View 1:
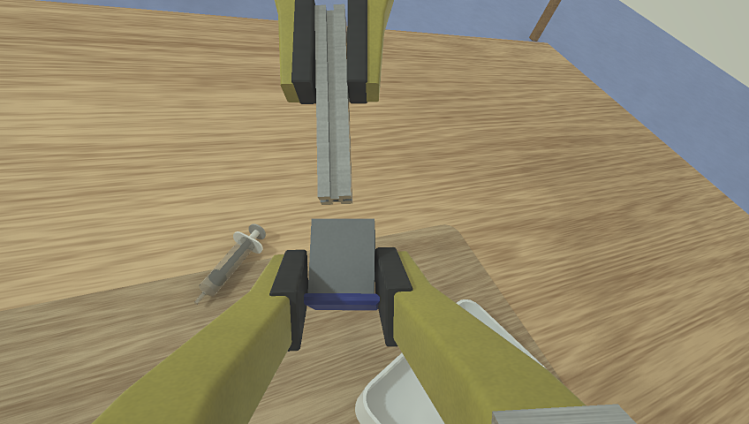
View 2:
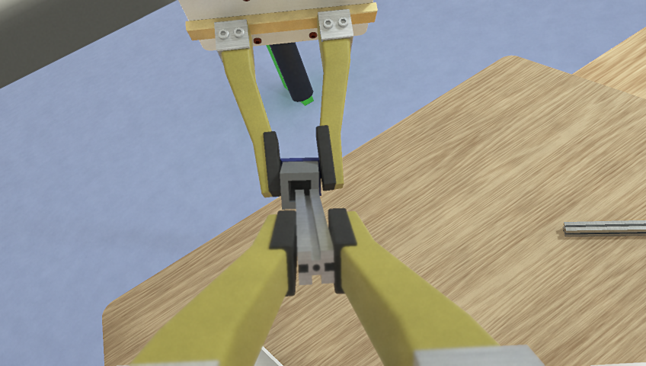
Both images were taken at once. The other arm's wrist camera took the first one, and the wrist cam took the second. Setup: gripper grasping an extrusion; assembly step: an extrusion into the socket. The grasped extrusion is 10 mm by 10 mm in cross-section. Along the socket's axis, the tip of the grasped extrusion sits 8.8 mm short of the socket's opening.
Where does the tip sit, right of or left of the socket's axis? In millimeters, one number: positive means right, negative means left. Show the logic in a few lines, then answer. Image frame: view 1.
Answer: Tip at x=335, y=200, socket at x=345, y=226
Gap along the axis ≈ 8.8 mm
Pushed straight in, it lands at x=334, y=227
Its miss has a component of 10.5 px left
Scale that way ≈ 3.31 px/mm
Offset = 10.5 / 3.31 = 3.2 mm
So: -3.2
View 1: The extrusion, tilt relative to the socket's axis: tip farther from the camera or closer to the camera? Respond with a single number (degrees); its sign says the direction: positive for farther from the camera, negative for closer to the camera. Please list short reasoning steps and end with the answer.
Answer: Tip at x=335, y=200
50 mm back along its center line: x=332, y=56
If it were straight, that would be at x=340, y=62
The difference has a component of 5.7 px closer to the camera
At about 1.83 px/mm, that's 5.7 / 1.83 = 3.1 mm
Its back end leans asin(3.1 / 50) = 4° that way, so its tip points farther from the camera
So: +4
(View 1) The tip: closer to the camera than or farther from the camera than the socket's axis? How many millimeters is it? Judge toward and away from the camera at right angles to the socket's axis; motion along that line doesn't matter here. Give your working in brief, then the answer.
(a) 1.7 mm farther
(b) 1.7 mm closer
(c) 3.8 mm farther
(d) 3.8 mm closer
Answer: View 1: tip at x=335, y=200, socket at x=345, y=226
View 2: tip at x=307, y=200, socket at x=299, y=191
Let g be the gap along the axis, d the offset away from view 1's camera, and s the offset to the right in view 1
s ≈ -3.2 mm
In view 1 it looks 8.0 mm out along the axis: 0.97 g - 0.26 d = 8.0
In view 2 it looks 3.8 mm out along the axis: 0.32 g + 0.93 d + 0.19 s = 3.8
Solving: g = 8.7 mm, d = 1.7 mm
So: a
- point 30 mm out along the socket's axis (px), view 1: x=347, y=136
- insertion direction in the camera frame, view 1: [-0.01, 0.96, -0.29]
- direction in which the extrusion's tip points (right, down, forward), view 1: [0.04, 0.97, -0.23]
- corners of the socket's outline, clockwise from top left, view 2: x=288, y=180, x=311, y=180, x=311, y=201, x=289, y=202
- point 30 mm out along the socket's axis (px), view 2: x=298, y=216
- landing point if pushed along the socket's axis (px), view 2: x=307, y=193
